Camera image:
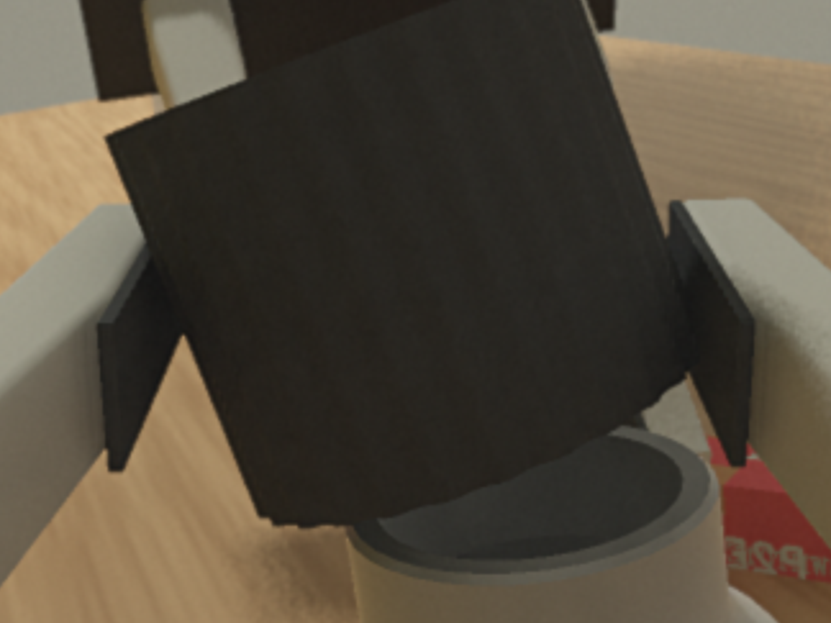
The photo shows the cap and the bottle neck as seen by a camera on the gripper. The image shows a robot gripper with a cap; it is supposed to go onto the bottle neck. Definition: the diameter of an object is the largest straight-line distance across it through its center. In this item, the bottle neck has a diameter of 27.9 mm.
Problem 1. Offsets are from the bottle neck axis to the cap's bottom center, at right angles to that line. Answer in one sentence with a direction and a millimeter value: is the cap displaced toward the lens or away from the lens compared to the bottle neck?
It is displaced 1.8 mm away from the lens.

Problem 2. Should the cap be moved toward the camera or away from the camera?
toward the camera

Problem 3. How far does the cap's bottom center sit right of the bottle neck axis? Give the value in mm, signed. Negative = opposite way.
-3.1

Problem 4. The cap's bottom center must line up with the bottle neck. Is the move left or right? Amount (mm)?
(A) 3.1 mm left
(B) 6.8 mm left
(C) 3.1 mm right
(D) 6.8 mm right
C

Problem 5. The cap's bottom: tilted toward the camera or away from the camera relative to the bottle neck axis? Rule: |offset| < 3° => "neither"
toward

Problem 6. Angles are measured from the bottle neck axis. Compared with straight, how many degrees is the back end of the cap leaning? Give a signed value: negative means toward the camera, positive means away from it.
+6°

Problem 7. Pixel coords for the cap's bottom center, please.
(476, 418)

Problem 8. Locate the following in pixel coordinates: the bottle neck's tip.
(528, 489)

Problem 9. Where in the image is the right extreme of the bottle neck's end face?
(707, 468)

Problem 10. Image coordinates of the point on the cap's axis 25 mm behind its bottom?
(357, 105)

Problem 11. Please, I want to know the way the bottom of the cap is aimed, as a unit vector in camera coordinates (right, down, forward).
[0.35, 0.93, 0.13]

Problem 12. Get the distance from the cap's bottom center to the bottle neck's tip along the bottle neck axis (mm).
5.4 mm

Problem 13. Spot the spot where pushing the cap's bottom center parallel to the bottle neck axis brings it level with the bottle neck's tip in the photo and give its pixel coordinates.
(485, 485)
